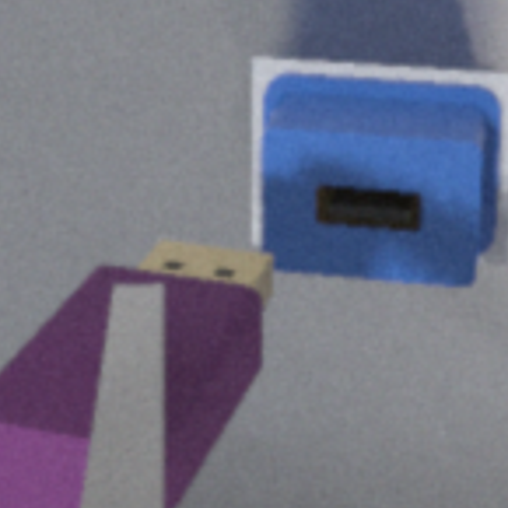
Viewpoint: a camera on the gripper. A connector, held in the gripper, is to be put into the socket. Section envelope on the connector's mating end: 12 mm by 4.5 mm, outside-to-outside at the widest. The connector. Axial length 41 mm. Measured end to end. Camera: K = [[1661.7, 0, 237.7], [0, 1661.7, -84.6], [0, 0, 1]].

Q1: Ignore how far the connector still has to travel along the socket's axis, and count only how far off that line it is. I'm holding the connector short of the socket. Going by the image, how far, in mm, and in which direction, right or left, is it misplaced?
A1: 13.7 mm, left
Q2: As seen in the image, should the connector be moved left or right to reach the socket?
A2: Right
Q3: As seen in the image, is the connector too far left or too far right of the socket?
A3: Too far left
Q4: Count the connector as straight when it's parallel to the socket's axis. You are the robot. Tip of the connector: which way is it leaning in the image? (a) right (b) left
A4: a
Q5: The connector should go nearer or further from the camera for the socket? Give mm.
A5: Further, 3.8 mm.
